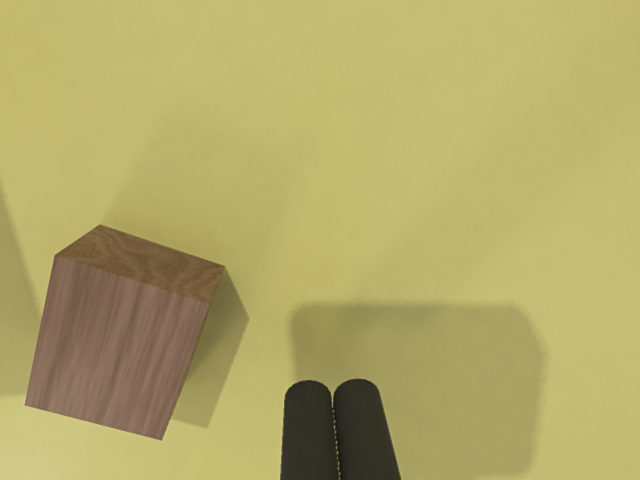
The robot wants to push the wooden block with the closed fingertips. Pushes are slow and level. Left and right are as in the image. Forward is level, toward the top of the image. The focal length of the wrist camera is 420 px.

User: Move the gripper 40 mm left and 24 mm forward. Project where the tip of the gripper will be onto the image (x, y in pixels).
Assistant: (117, 300)

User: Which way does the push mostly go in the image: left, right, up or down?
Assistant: left

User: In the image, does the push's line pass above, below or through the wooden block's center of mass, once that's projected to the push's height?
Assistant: Above it

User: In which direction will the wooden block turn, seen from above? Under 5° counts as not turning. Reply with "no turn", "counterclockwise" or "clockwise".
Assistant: counterclockwise

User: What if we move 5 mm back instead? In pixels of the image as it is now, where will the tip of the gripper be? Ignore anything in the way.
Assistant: (331, 419)

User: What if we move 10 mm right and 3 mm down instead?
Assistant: (375, 390)
